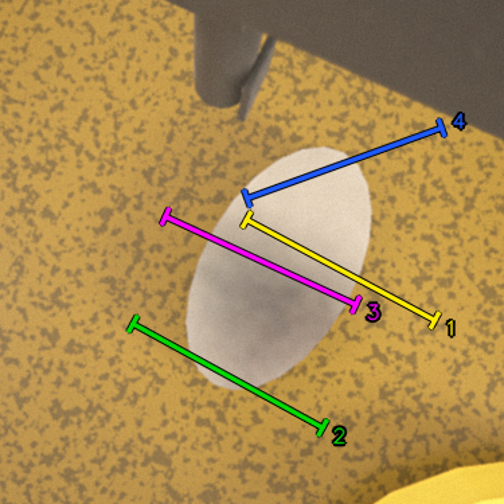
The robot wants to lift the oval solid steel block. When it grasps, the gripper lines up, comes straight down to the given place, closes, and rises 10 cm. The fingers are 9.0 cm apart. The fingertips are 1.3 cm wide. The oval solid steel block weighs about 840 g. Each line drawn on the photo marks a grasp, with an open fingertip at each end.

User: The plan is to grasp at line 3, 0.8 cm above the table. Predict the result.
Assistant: It's held firmly, and lifts cleanly.
